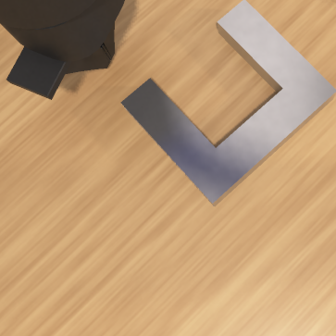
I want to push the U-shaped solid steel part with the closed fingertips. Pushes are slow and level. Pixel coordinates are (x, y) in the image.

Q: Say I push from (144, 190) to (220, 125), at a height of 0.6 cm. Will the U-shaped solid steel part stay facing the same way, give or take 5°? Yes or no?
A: Yes
